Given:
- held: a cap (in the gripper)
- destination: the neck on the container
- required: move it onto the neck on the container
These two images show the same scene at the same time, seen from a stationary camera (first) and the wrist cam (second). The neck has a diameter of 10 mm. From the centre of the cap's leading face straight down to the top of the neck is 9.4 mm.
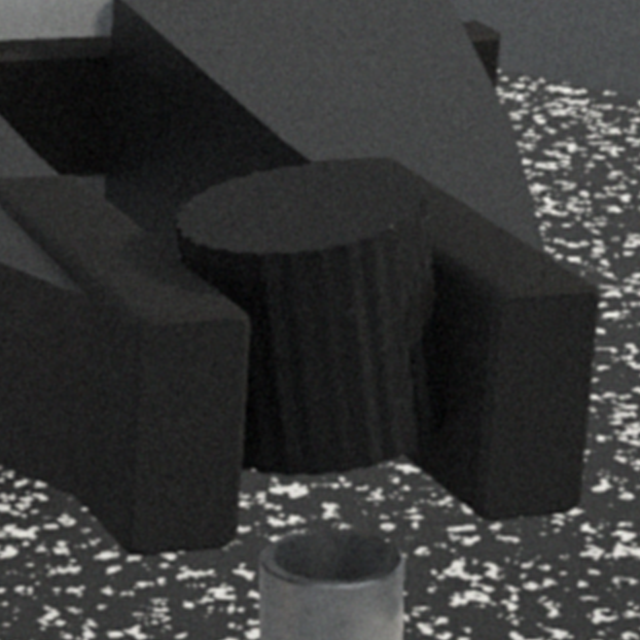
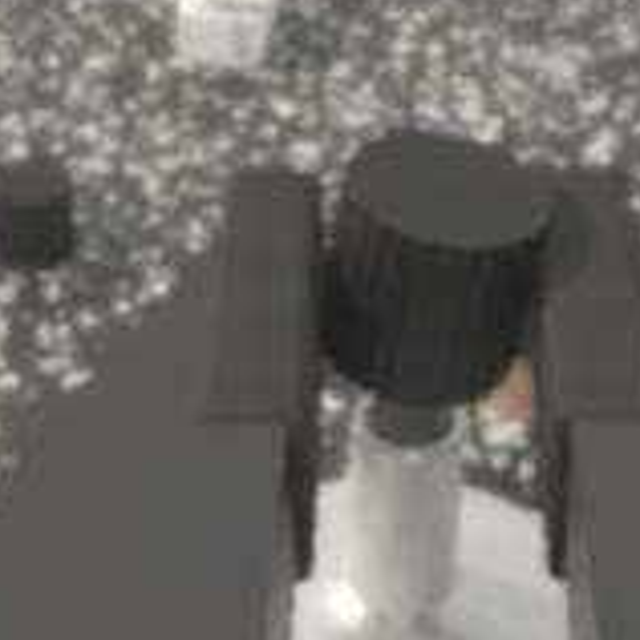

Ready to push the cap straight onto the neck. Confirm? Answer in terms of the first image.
Not yet. Tilt the cap's rear end 7 degrees right and 3 degrees away from the camera, pivoting on its lower end. Move the cap 0.6 mm right and 1.4 mm towards the camera. Then slide it straight on.
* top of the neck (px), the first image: [331, 556]
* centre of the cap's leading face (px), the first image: [324, 423]
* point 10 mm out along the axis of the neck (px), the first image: [333, 421]
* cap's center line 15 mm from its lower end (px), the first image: [301, 219]
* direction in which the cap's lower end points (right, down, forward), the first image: [0.12, 0.92, 0.37]
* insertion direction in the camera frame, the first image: [0.00, 0.94, 0.33]
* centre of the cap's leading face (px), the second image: [414, 344]
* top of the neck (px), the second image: [409, 418]
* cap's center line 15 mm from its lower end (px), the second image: [447, 195]
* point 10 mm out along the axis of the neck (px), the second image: [415, 326]
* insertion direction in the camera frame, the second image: [-0.03, 0.79, 0.61]
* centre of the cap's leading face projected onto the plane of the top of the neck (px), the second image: [409, 429]
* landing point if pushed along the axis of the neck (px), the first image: [323, 548]
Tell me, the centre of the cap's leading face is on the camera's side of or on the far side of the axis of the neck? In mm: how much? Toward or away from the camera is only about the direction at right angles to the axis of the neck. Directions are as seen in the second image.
camera's side, 1.5 mm
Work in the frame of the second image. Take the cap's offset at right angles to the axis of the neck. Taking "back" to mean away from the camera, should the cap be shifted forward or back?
back
